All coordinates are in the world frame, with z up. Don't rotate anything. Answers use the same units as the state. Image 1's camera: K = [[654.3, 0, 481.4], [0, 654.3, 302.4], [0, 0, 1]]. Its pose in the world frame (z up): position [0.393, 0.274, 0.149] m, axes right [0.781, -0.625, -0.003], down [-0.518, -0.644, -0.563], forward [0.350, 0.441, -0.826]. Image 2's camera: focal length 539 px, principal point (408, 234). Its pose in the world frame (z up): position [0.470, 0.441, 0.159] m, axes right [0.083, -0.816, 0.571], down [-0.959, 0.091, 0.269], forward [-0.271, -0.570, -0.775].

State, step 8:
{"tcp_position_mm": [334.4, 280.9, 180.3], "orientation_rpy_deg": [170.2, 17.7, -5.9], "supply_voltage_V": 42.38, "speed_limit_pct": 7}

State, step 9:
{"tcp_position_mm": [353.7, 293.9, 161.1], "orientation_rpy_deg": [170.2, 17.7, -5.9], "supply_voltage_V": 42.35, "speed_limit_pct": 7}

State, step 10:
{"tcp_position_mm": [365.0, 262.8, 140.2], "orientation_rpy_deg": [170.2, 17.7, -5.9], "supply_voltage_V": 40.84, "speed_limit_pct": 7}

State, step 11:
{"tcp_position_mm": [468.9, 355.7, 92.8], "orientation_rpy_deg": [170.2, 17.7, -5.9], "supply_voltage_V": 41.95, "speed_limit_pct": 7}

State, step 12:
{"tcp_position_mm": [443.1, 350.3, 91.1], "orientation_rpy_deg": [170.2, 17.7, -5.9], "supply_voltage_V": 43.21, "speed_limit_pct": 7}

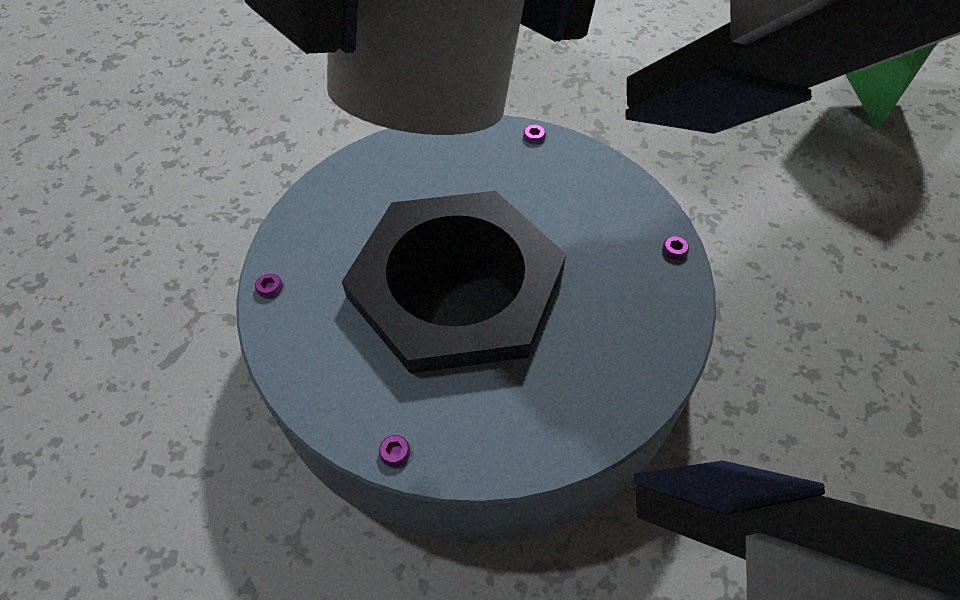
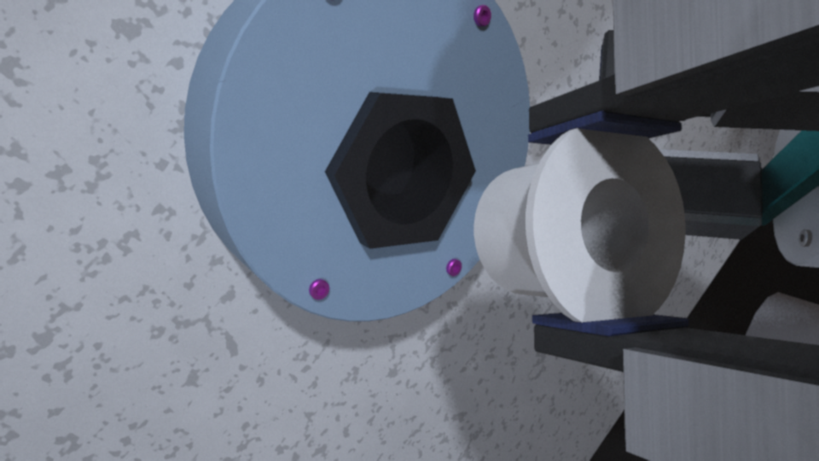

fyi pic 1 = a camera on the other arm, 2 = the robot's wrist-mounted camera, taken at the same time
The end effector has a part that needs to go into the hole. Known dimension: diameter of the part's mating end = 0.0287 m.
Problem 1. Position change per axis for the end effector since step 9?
[89.4, 56.4, -70.0]
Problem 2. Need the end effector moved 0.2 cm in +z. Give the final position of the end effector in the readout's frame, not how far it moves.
[443.1, 350.3, 93.1]
